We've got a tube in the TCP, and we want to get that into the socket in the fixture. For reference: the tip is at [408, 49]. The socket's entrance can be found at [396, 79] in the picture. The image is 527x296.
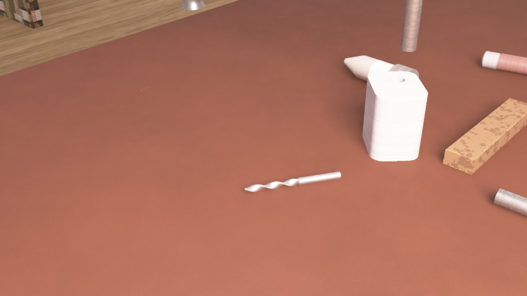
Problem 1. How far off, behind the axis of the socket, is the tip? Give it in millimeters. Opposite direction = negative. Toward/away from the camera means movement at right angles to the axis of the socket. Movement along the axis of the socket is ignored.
+3.2

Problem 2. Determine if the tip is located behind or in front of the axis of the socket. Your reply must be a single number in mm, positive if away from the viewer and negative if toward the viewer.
+3.2

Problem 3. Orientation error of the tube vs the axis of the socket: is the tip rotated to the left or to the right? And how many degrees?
0°
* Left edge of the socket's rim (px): [388, 78]
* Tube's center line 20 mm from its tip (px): [412, 13]
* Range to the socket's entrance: 31.5 cm
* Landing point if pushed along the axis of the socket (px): [404, 77]
